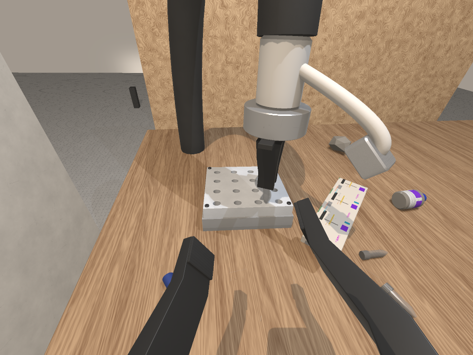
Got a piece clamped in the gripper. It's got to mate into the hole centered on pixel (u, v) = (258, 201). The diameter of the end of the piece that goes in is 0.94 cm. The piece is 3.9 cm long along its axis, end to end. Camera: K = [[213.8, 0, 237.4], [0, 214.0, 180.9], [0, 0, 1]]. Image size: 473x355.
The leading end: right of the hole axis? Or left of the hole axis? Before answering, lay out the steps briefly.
Leading end at (265, 202), hole at (258, 201)
Gap along the axis ≈ 2.7 mm
Pushed straight in, it lands at (265, 203)
Its miss has a component of 7.4 px right
Scale that way ≈ 0.67 px/mm
Offset = 7.4 / 0.67 = 11.0 mm
Final answer: Right

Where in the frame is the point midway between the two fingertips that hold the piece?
(267, 183)

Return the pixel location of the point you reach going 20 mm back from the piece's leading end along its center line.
(266, 190)

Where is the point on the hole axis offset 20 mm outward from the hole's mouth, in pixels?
(259, 190)

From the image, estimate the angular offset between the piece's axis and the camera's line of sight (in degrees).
60°

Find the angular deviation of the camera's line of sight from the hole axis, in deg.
53°

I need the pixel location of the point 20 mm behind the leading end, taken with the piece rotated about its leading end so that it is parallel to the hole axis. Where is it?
(267, 191)

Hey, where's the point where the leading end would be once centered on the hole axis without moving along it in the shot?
(258, 200)
